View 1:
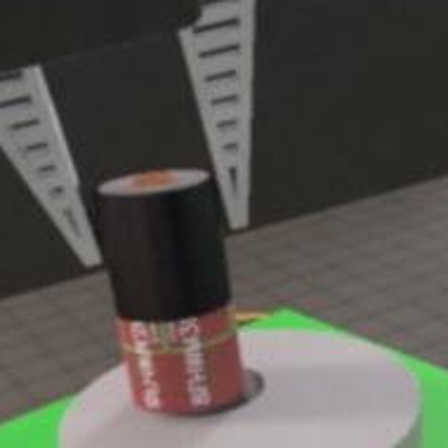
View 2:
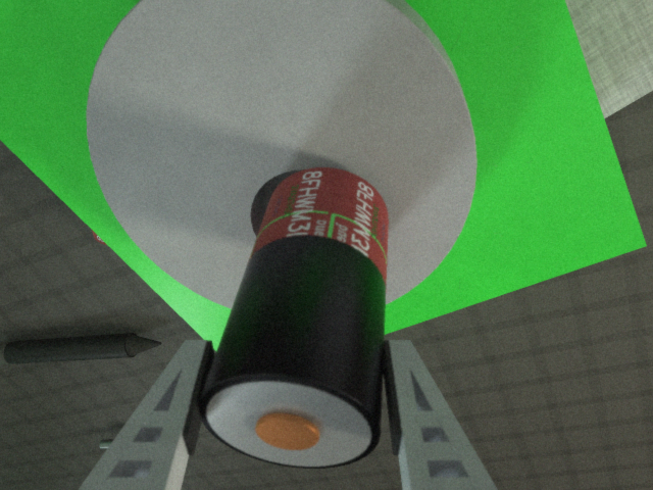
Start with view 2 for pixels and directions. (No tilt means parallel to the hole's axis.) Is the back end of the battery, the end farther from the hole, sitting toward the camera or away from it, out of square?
Away from it
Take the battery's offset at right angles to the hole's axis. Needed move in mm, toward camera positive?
-5 mm
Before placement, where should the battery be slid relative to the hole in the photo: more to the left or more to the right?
It should be slid more to the left.
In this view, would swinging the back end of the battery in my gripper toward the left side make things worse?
No
